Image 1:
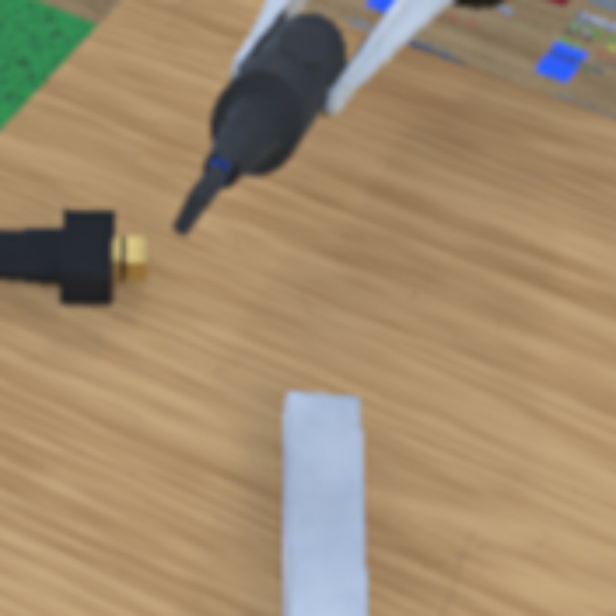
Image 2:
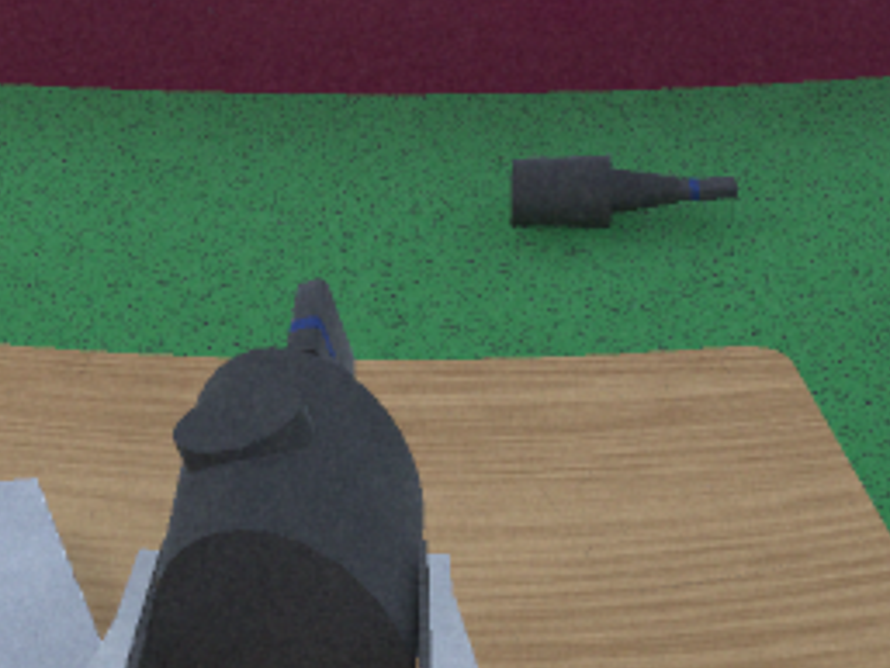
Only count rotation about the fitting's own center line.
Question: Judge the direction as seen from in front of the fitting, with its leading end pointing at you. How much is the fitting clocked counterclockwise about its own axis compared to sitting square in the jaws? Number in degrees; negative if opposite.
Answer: -15.7
